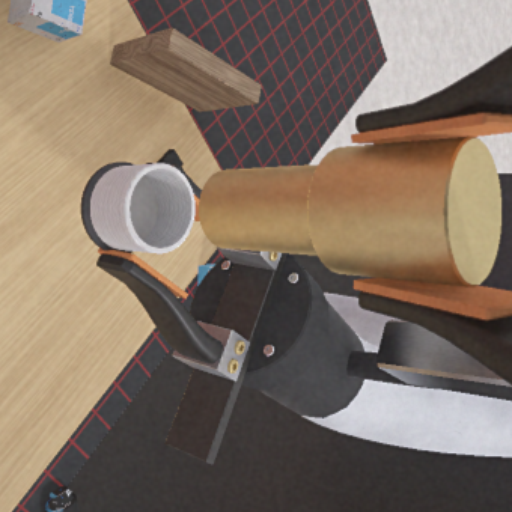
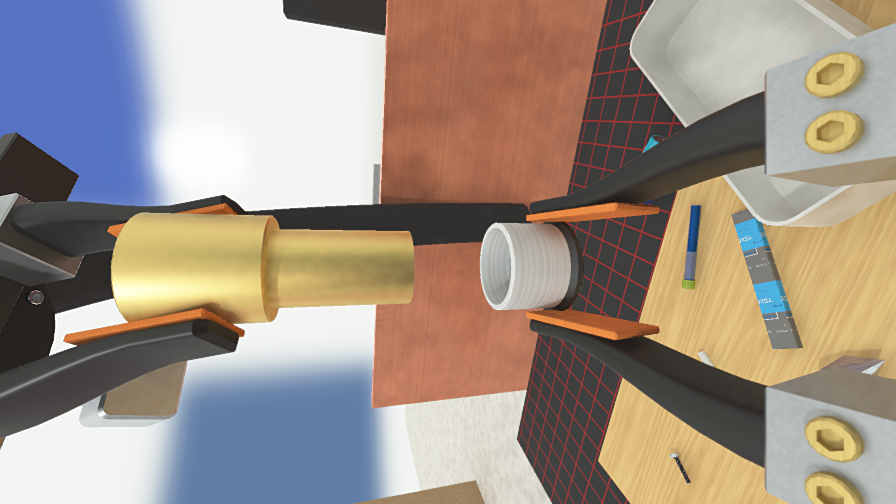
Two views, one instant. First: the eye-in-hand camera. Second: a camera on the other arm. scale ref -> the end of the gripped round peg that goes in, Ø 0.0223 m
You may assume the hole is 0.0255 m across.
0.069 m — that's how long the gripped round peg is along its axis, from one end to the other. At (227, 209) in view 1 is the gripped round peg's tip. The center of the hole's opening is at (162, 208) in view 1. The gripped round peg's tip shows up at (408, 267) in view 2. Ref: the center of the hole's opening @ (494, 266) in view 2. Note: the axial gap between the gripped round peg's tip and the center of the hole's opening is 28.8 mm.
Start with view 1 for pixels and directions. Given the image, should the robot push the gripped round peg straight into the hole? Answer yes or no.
Yes. It's lined up and straight, so guide it straight in.

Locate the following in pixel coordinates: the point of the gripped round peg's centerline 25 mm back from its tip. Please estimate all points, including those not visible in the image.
(298, 209)

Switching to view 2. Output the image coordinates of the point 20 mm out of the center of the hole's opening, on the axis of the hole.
(435, 266)

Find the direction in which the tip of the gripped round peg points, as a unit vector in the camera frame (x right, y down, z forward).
[0.96, 0.00, 0.27]

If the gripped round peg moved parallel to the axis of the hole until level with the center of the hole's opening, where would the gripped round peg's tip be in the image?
(494, 266)

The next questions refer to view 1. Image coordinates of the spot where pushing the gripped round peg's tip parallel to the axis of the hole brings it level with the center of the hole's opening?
(162, 208)
